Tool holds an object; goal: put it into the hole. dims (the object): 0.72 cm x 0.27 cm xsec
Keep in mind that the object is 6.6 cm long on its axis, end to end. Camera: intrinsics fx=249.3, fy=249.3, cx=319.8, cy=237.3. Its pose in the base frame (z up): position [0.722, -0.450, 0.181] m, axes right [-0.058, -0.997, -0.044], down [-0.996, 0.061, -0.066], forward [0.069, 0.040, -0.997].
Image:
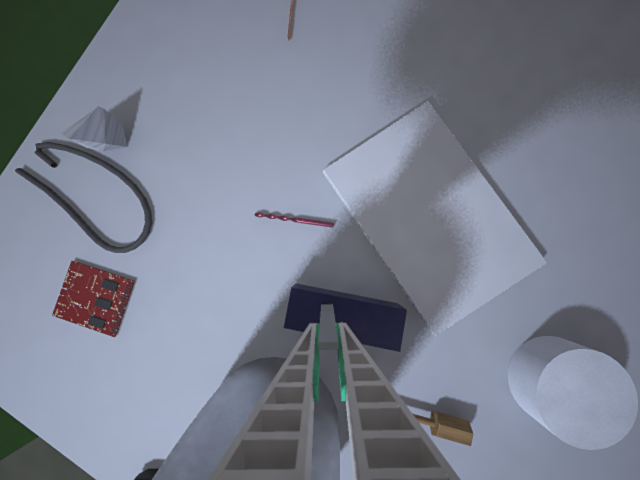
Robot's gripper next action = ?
Roll the object 12° clockwise, as seen from its tail end. Then push it straight in.
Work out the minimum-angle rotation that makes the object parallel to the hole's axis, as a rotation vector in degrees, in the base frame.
[-1, 0, 0]
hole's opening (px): (327, 306)
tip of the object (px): (327, 306)
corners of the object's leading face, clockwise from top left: (321, 304), (332, 304), (333, 308), (321, 308)
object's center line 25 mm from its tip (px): (327, 316)
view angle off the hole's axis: 12°
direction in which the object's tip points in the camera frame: [0.02, 0.06, 1.00]
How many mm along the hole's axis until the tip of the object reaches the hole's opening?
Unclear when looking along the axis: about 0 to 14 mm. A side view would settle it.
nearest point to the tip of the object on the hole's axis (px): (327, 306)
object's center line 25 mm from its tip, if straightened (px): (326, 316)
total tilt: 1°
